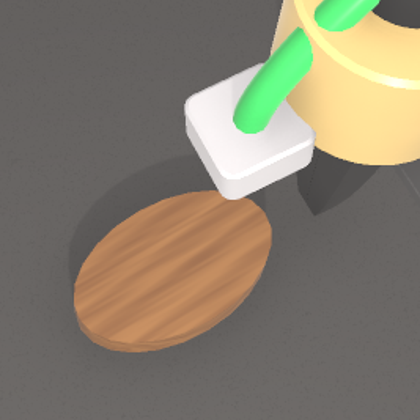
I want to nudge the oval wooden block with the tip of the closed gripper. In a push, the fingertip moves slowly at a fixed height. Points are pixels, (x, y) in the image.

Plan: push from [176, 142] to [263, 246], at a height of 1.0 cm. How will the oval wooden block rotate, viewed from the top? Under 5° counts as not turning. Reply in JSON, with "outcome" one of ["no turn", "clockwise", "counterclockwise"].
{"outcome": "clockwise"}
